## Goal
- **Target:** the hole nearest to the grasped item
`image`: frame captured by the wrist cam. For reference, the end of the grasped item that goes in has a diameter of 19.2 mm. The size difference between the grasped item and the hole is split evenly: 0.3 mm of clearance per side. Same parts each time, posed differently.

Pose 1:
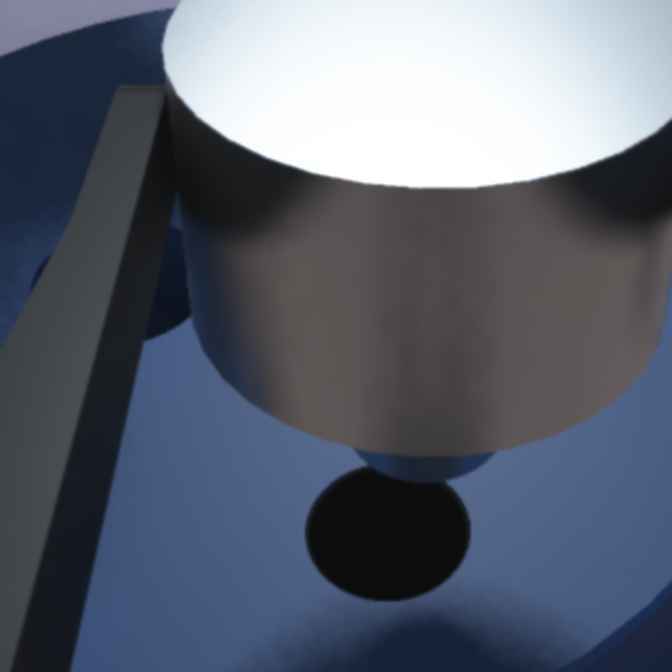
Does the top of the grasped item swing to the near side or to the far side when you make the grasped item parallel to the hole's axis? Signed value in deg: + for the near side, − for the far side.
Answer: 4
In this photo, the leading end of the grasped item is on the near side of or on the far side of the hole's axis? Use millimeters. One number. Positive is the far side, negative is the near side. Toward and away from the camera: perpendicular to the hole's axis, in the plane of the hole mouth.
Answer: -1.3
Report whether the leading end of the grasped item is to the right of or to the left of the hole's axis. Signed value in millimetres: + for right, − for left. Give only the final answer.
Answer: 4.6
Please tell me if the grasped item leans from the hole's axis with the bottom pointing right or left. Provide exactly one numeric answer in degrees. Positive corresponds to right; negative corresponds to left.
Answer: -1
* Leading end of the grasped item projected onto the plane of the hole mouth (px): [425, 537]

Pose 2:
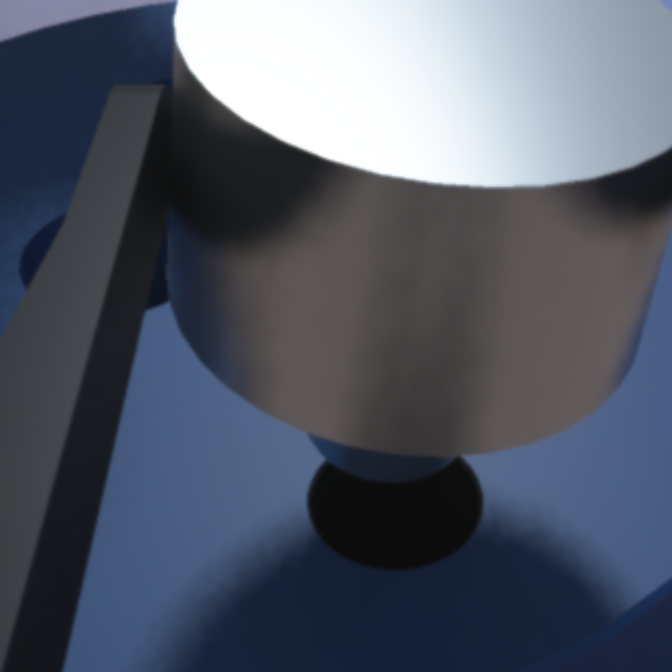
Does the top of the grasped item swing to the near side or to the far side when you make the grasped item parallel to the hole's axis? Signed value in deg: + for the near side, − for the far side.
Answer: 0
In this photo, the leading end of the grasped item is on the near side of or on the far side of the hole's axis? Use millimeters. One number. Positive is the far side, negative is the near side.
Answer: 1.9
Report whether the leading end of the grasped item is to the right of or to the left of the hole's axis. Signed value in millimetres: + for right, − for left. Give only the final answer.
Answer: -1.2
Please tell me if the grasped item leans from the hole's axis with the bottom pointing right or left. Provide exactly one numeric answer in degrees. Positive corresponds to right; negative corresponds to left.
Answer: -6
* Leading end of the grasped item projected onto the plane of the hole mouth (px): [385, 485]
